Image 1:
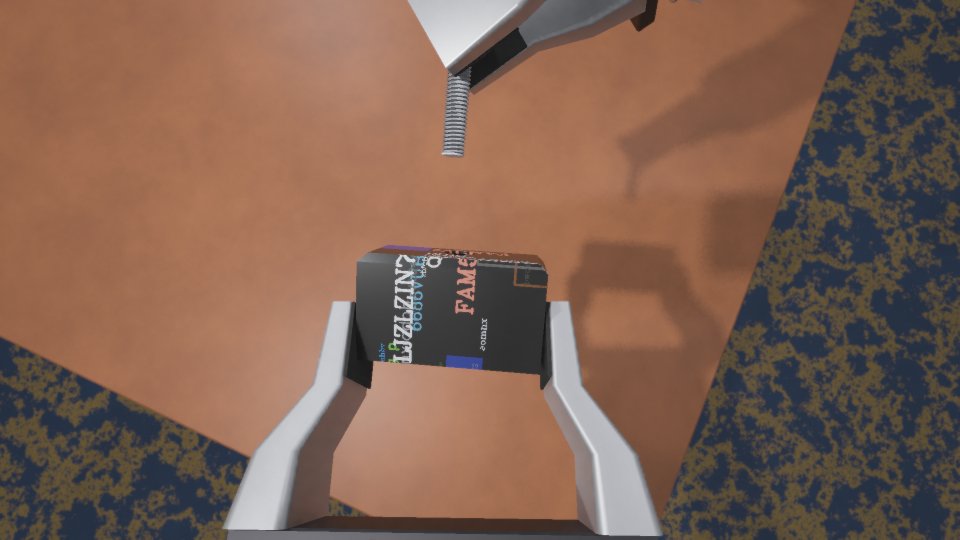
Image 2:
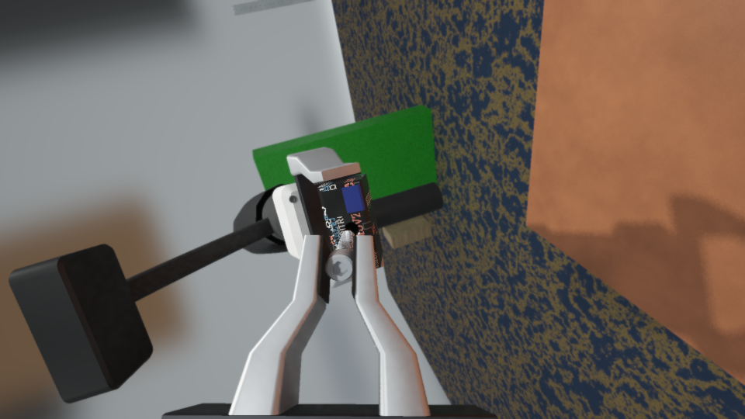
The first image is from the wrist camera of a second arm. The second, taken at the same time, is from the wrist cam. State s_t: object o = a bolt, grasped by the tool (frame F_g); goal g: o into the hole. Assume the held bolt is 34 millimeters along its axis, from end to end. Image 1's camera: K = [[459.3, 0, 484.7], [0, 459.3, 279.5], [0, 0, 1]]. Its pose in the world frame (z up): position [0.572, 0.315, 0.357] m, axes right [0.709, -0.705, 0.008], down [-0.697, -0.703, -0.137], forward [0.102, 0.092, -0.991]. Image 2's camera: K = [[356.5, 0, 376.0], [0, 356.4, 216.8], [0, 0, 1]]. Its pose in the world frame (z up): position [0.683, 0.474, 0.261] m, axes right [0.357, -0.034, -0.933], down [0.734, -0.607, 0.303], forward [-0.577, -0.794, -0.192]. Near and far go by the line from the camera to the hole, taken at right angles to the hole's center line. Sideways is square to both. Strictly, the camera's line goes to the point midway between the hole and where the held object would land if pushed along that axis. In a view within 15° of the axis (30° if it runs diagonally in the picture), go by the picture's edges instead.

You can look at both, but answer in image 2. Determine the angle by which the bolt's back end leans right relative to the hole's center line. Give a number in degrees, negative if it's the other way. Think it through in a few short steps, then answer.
Leading end at (348,237)
30 mm back along its center line: (340,264)
If it were straight, that would be at (335,263)
The difference has a component of 5.4 px right
At about 3.04 px/mm, that's 5.4 / 3.04 = 1.8 mm
Its back end leans asin(1.8 / 30) = 3° that way, so its leading end points left
So: +3

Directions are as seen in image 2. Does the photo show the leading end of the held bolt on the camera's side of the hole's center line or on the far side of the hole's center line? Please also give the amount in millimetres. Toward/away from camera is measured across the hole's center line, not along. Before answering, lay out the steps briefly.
Image 2: leading end at (348,237), hole at (352,229)
Image 1: leading end at (452,156), hole at (459,253)
Let g be the gap along the axis, d the offset away from image 2's camera, and s the offset to the right in image 2
s ≈ -0.2 mm
In image 2 it looks 3.4 mm out along the axis: 0.3 g + 0.96 d = 3.4
In image 1 it looks 24.3 mm out along the axis: 0.99 g - 0.09 d + 0.09 s = 24.3
Solving: g = 24.2 mm, d = -4.0 mm
So: camera's side, 4.0 mm
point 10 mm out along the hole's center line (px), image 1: (461,213)
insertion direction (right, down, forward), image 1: [-0.06, 0.98, 0.18]
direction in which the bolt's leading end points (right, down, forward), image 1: [-0.09, 0.99, 0.13]
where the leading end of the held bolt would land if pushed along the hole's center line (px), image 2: (355,222)
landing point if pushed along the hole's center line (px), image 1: (448,251)

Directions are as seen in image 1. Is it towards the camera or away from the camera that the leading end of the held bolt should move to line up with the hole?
towards

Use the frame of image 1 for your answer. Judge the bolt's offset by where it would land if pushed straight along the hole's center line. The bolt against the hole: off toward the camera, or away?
away

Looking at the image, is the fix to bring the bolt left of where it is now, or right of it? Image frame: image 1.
The fix is to bring it right.

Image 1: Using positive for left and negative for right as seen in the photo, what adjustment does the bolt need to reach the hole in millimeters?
-2.9 mm
